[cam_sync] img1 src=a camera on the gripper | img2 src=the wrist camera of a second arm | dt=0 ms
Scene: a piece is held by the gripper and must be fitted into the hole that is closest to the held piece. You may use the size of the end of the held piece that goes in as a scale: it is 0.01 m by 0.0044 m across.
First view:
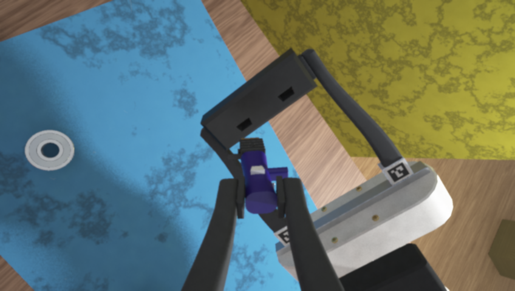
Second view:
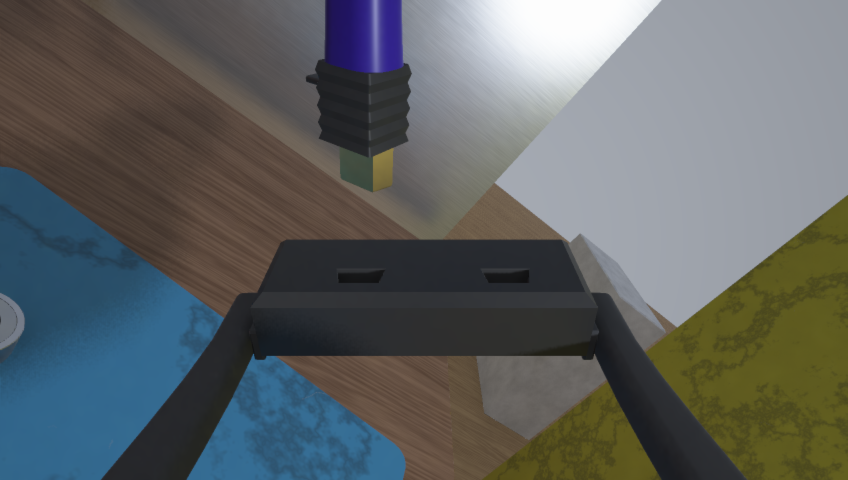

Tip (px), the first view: [250, 141]
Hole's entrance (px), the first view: [244, 125]
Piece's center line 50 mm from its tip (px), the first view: [260, 194]
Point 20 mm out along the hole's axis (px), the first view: [244, 139]
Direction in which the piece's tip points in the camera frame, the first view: [-0.10, -0.45, 0.89]
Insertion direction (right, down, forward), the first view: [-0.04, -0.47, 0.88]
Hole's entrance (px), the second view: [359, 275]
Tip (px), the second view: [364, 182]
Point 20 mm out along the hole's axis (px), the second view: [352, 192]
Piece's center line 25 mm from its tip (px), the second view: [363, 41]
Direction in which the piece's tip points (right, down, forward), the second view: [-0.06, 0.84, 0.54]
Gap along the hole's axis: 22.8 mm
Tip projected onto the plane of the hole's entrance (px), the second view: [371, 279]
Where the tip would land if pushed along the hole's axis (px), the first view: [249, 124]
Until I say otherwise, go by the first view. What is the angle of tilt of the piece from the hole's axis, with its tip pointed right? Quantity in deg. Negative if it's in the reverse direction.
-4
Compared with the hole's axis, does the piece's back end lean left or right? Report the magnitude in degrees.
Right, 4 deg
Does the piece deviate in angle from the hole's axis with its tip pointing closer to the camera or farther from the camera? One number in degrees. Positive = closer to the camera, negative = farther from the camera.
-1
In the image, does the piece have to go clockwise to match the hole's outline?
No.
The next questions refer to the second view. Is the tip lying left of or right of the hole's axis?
Right
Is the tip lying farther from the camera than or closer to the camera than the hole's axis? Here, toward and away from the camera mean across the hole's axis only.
Closer
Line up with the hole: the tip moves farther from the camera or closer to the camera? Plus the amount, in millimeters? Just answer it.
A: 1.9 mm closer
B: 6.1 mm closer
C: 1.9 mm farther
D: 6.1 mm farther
C
